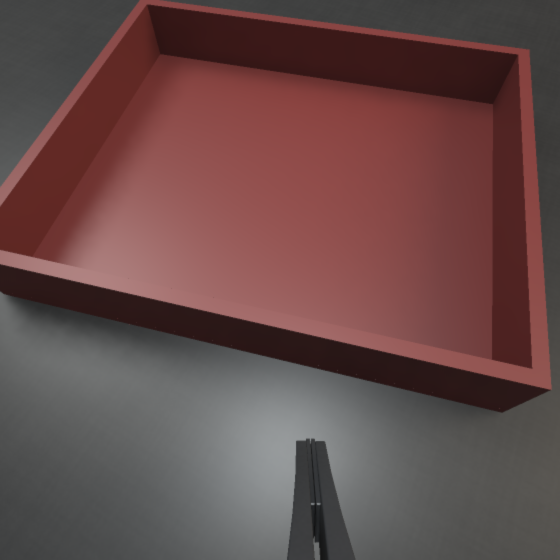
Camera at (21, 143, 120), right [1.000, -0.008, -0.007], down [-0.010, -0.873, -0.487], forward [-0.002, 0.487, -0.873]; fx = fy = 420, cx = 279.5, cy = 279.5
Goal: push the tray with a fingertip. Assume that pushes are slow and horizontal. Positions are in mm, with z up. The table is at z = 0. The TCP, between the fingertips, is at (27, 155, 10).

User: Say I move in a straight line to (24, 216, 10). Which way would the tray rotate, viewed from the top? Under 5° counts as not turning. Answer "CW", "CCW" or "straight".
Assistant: straight

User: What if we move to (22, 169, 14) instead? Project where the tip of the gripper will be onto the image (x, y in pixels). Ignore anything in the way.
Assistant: (286, 392)

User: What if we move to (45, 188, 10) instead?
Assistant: (369, 328)

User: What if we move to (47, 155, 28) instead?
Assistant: (410, 442)
